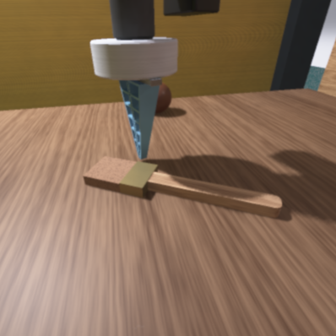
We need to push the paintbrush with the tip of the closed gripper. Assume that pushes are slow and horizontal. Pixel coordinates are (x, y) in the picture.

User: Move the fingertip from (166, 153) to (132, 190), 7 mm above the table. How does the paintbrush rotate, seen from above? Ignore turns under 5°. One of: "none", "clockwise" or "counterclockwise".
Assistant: counterclockwise
